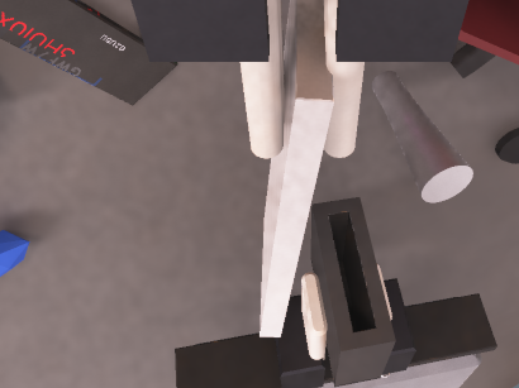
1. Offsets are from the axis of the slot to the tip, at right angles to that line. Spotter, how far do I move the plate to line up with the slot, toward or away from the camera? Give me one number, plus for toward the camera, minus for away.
-4 mm

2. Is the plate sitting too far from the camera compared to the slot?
No

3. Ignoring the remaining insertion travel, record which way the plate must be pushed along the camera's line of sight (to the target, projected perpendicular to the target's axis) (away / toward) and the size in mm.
Away, 4 mm

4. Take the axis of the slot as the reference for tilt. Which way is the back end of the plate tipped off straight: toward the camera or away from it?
The back end is tipped away from the camera.

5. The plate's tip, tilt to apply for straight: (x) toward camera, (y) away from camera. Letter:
y

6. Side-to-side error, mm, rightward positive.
-23 mm

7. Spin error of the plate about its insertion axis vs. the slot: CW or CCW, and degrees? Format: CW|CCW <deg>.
CW 9

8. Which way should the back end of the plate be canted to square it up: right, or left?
It should be canted left.

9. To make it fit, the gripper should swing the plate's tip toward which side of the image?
Right
